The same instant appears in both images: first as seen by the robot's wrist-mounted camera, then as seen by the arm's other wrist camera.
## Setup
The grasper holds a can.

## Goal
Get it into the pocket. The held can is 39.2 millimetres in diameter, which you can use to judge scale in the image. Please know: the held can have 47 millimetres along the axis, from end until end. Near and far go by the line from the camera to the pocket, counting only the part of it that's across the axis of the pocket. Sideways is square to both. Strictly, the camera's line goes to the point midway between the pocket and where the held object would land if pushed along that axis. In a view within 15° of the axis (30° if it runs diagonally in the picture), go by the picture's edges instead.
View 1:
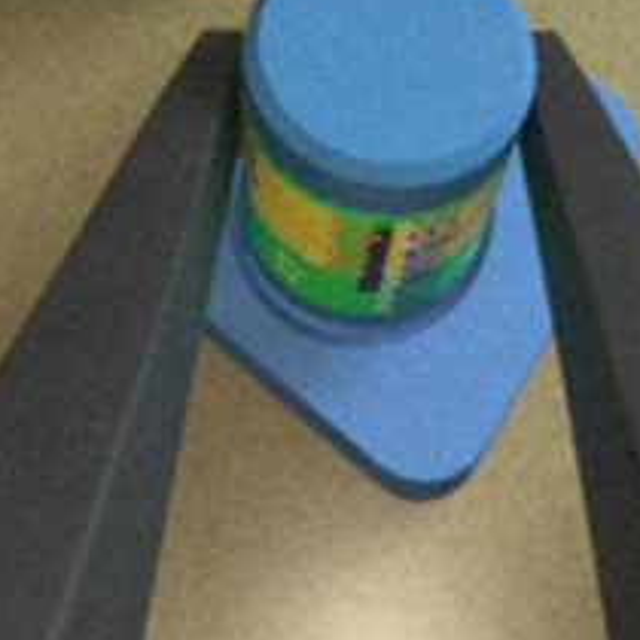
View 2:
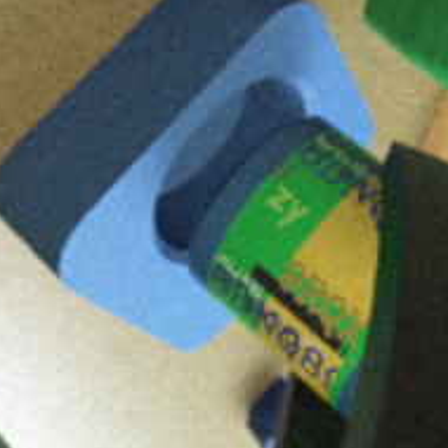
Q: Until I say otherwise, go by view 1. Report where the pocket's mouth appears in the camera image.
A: (361, 199)
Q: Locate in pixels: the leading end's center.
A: (360, 204)
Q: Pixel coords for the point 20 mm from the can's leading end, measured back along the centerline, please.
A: (372, 141)
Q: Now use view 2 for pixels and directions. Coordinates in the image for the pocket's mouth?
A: (242, 170)
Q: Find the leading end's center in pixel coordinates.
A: (256, 192)
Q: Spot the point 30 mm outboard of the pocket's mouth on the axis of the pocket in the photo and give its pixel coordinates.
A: (350, 256)
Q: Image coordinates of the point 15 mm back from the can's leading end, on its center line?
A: (312, 239)
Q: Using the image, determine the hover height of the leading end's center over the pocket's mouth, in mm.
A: 7
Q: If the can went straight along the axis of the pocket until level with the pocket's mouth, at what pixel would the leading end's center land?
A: (231, 172)
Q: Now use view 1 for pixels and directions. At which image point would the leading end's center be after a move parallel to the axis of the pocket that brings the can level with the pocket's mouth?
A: (360, 219)
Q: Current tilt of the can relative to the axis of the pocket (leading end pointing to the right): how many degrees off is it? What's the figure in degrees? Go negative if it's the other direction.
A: -6
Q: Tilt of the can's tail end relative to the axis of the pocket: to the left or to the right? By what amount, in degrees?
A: 6° right
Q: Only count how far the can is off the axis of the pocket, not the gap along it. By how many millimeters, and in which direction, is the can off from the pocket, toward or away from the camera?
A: 3 mm toward the camera
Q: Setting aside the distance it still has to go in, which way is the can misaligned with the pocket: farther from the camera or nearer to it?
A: Nearer
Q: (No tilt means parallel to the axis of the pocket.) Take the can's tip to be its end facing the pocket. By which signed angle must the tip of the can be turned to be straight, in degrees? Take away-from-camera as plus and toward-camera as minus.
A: +7°
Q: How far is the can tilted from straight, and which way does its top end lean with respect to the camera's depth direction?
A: 7 degrees, top end away from the camera
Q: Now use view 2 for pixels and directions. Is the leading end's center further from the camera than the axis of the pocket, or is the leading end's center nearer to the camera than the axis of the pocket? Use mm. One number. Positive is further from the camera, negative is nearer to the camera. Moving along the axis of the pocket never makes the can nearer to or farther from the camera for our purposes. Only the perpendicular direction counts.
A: -3
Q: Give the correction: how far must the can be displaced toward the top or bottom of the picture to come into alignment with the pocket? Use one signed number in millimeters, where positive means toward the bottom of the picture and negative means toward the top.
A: -2 mm
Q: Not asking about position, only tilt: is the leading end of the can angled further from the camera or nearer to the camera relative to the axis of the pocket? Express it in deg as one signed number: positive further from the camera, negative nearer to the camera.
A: -9
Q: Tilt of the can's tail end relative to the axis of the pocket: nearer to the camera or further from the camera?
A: further
